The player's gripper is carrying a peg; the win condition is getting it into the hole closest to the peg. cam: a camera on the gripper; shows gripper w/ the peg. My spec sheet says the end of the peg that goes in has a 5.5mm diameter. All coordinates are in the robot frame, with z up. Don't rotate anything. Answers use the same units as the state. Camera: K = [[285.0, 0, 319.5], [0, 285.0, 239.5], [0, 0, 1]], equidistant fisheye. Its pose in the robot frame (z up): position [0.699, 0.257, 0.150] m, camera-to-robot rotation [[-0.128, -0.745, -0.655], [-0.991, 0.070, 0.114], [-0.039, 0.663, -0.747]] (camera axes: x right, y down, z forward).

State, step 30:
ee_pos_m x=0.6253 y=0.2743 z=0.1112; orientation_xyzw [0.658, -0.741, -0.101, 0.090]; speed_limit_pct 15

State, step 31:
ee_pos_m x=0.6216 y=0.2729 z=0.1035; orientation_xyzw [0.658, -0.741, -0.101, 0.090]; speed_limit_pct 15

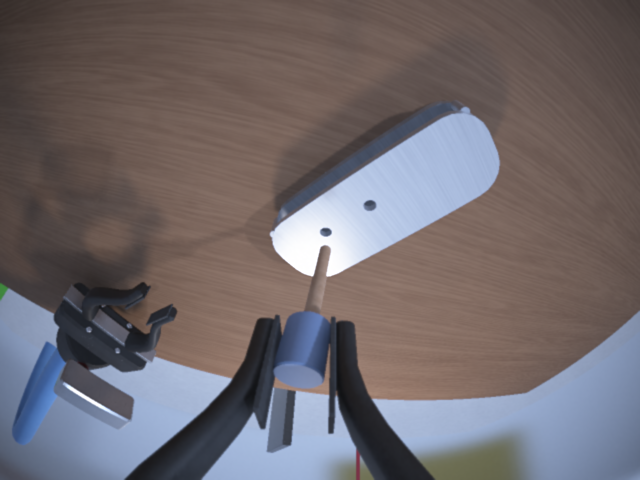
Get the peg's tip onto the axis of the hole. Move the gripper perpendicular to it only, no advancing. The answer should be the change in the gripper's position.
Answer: x=-0.0087 y=0.0014 z=0.0000
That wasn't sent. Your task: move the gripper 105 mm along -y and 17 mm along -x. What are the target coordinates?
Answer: x=0.6046 y=0.1679 z=0.1035
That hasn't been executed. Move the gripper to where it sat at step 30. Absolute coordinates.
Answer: x=0.6253 y=0.2743 z=0.1112
